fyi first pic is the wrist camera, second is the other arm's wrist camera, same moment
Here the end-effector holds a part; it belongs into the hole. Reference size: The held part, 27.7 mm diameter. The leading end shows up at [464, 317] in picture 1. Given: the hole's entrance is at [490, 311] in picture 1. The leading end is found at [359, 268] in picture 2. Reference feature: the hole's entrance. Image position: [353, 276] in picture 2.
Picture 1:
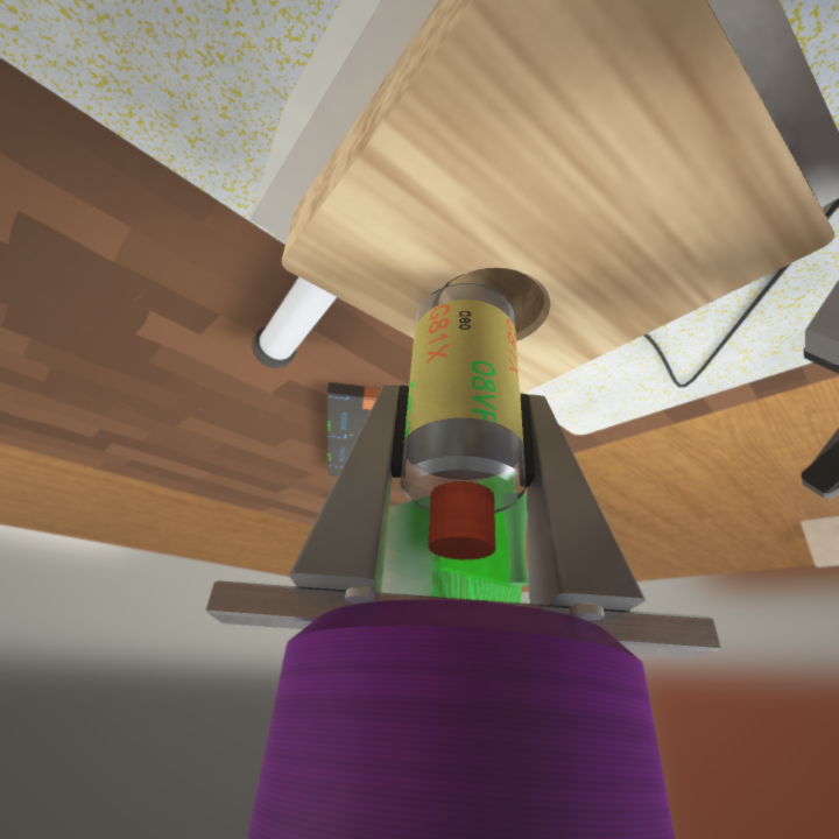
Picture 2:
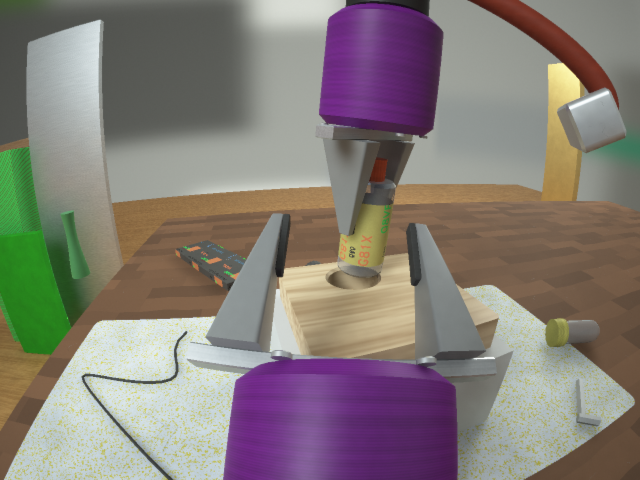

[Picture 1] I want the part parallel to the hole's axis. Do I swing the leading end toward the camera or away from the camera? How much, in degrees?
7 deg toward
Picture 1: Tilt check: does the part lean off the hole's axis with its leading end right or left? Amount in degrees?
1 deg right
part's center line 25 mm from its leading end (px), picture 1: [463, 385]
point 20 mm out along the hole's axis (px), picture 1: [492, 369]
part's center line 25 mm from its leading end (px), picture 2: [365, 230]
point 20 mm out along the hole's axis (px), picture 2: [354, 245]
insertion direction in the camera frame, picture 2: [0.01, 0.94, 0.33]
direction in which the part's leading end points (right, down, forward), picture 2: [-0.09, 0.92, 0.37]
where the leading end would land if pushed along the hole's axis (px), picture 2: [359, 272]
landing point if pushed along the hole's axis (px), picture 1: [464, 310]
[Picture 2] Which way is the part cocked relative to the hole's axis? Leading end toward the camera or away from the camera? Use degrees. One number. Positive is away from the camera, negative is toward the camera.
2
